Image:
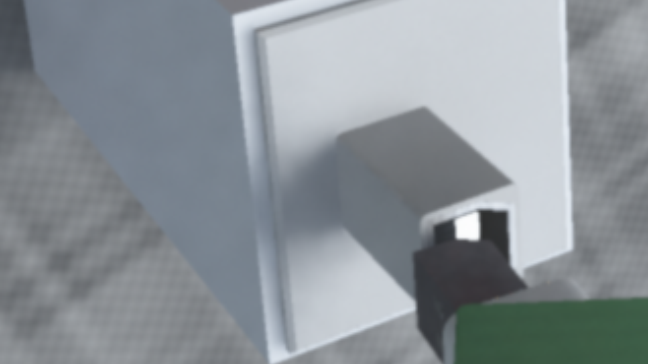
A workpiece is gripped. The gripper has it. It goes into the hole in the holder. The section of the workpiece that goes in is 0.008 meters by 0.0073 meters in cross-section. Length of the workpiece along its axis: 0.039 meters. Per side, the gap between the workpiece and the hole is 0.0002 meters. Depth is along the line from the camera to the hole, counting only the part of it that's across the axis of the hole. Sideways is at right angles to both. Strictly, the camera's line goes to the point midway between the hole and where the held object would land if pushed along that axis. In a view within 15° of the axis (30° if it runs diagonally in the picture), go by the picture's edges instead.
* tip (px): [452, 276]
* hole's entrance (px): [472, 250]
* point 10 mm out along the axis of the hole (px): [530, 304]
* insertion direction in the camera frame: [-0.55, -0.32, 0.77]
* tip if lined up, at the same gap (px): [487, 264]
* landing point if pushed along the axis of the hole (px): [437, 262]
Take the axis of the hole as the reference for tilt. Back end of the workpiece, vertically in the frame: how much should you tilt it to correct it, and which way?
5°, up
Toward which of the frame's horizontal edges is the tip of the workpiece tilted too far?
Toward the top edge
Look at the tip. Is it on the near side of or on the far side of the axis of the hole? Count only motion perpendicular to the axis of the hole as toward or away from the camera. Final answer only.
near side
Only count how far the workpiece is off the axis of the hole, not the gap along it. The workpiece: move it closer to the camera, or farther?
Farther
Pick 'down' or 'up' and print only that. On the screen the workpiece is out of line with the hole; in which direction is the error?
down
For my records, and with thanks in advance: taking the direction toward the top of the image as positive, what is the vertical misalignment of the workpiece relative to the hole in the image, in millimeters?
-2.9 mm
